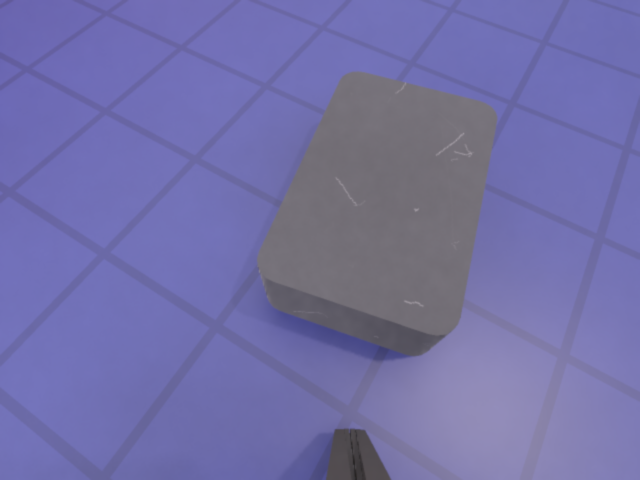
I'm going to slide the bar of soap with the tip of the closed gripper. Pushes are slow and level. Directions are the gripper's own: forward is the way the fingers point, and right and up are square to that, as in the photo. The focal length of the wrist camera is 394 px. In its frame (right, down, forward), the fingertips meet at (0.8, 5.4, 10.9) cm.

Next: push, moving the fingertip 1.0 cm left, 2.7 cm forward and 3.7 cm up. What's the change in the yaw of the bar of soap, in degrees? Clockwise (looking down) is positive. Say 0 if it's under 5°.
9
